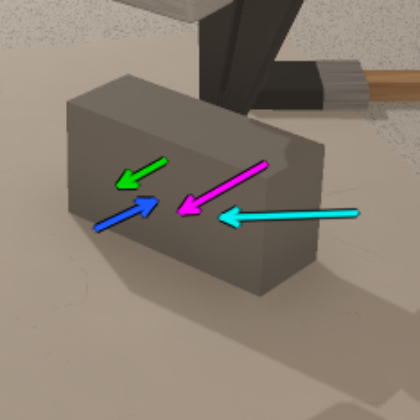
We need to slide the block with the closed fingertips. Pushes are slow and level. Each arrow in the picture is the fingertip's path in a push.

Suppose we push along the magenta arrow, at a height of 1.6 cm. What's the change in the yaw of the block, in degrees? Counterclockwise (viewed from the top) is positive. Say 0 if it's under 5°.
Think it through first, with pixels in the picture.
The push goes from (264, 164) to (181, 211).
In the picture, it goes mostly left.
The center of mass is at (190, 179). Projected to the push's height, it's at (189, 206).
The push's line passes through the center of mass.
Pushing left, through the center of mass, slides it with almost no turn.
Answer: 0
